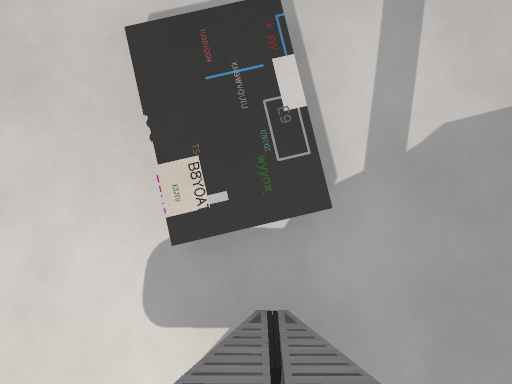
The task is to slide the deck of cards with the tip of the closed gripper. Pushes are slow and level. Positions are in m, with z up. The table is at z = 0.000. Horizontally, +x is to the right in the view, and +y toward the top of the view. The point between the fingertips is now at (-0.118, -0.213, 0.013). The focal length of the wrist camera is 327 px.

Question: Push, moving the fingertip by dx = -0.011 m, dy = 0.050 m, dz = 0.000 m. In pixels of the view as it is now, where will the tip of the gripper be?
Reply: (246, 204)

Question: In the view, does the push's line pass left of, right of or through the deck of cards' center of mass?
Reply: Through it

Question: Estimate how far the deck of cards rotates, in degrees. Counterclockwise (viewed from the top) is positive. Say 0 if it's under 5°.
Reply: 0

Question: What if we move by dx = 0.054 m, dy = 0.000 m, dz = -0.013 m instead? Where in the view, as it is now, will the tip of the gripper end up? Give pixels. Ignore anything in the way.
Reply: (385, 312)

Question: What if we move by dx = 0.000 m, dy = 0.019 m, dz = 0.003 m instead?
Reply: (271, 276)

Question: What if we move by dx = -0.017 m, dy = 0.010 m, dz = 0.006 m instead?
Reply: (231, 300)
